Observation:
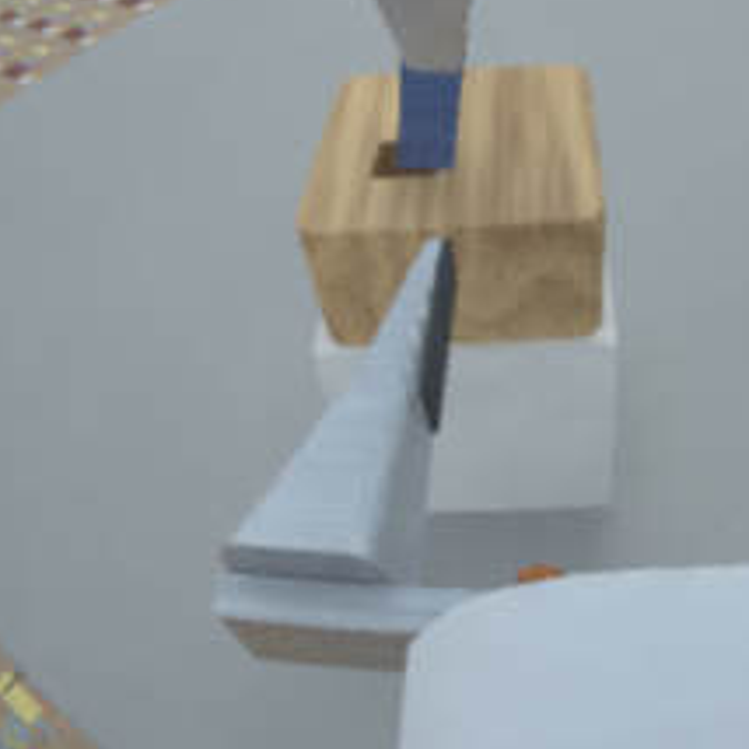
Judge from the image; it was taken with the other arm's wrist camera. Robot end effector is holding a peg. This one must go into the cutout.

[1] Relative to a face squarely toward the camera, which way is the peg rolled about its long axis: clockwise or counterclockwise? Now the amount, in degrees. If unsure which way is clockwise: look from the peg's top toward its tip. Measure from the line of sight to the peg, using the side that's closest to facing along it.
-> 0.6° counterclockwise
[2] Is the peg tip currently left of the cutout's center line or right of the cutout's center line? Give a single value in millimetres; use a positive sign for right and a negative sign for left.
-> 5
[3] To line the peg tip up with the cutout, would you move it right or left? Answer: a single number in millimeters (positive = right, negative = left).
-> -5
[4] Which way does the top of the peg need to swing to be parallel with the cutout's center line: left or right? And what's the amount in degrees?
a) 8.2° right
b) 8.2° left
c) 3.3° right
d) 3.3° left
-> b
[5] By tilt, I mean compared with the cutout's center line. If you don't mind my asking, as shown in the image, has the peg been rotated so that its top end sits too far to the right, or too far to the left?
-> Its top end sits 8.2° too far to the right.
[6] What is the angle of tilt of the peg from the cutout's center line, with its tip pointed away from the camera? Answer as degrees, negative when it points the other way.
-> 7.9
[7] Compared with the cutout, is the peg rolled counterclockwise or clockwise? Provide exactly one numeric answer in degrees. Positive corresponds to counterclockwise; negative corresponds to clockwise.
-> 3.5
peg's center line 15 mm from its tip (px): (429, 101)
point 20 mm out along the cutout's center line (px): (395, 86)
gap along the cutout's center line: 2 mm
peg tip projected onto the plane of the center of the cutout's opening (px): (427, 157)
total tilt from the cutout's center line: 11.4°
